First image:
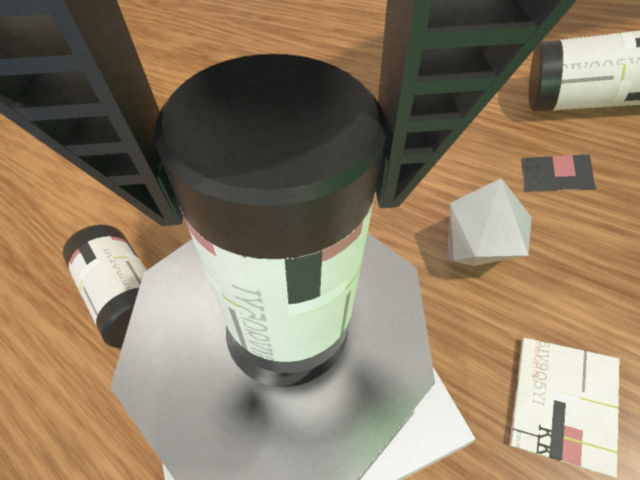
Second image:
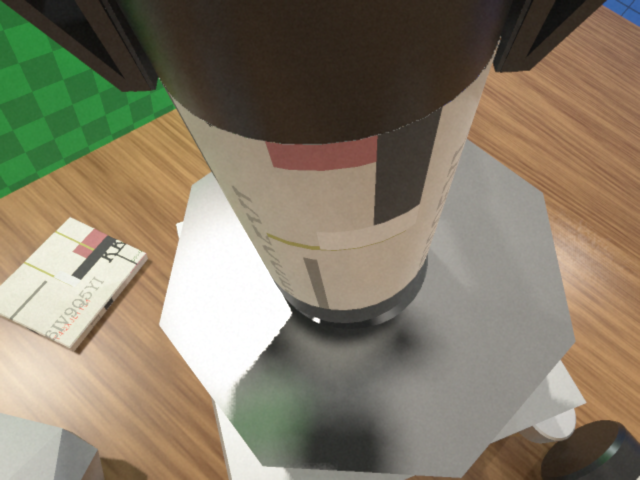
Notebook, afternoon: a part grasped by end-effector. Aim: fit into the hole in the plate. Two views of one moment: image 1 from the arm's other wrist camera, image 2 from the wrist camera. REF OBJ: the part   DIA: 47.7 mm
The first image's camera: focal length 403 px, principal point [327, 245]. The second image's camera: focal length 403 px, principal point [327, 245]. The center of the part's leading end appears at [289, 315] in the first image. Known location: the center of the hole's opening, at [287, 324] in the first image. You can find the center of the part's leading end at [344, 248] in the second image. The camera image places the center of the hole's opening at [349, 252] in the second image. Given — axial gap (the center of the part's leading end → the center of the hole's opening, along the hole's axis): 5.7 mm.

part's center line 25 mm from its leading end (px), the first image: [287, 283]
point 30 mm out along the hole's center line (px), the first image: [279, 288]
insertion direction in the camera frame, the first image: [0.01, 0.58, 0.82]
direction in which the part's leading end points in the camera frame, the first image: [-0.04, 0.58, 0.81]
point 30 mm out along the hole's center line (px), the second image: [351, 201]
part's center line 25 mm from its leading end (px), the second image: [340, 205]
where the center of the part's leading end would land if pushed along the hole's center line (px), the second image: [344, 256]
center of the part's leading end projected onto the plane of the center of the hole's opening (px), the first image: [291, 321]

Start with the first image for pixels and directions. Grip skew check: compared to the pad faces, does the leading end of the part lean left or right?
left

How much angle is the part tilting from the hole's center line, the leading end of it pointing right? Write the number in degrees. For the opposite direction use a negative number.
-2.7

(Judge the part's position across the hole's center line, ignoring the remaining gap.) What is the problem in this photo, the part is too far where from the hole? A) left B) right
B

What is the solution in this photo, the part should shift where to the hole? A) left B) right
A

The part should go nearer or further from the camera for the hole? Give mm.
Nearer, 1.1 mm.

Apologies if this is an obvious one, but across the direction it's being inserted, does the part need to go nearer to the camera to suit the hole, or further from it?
nearer

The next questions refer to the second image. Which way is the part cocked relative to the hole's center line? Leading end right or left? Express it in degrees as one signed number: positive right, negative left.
2.8

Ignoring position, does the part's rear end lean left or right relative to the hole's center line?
left
